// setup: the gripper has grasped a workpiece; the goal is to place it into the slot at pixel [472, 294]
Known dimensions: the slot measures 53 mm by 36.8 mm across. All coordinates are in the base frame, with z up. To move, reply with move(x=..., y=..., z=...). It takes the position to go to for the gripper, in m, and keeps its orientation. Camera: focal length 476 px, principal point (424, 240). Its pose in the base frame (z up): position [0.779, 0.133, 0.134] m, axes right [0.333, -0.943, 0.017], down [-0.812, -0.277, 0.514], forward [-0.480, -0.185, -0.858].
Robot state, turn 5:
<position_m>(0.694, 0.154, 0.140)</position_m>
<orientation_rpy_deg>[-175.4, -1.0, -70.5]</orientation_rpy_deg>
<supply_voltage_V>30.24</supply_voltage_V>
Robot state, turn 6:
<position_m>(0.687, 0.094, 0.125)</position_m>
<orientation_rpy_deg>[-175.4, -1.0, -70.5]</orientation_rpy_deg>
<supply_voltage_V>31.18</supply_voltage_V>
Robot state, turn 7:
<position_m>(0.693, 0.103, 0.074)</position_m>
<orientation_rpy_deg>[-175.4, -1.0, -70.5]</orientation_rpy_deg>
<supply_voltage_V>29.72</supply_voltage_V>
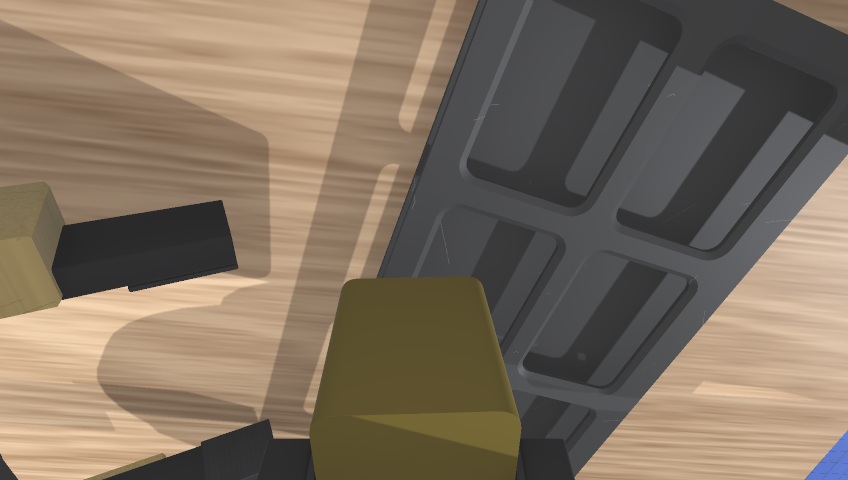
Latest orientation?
[-175.4, -1.0, -70.5]

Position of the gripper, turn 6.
(0.687, 0.094, 0.125)

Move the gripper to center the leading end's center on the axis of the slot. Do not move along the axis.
move(x=0.703, y=0.087, z=0.074)
